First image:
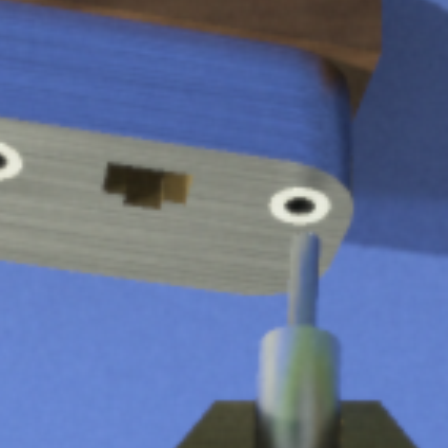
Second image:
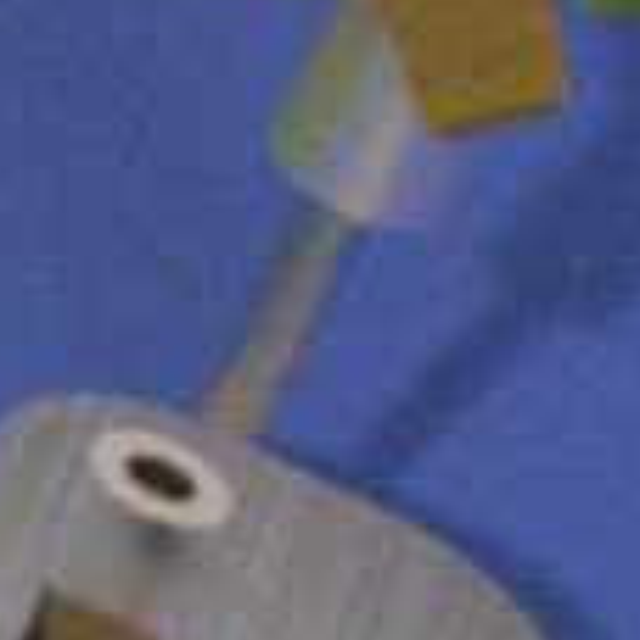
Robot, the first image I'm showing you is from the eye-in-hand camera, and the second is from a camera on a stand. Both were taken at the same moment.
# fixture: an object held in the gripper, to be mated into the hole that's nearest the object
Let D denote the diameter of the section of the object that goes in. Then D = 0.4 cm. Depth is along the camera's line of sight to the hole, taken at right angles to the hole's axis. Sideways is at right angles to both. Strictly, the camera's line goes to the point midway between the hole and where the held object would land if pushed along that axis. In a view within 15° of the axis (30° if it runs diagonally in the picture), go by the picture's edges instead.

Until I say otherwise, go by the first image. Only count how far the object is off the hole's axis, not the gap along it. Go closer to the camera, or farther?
Closer.

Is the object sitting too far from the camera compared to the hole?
Yes

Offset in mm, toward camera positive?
-2 mm

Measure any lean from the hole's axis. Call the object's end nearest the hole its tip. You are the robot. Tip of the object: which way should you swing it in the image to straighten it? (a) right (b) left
b

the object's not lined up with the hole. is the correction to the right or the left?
to the left
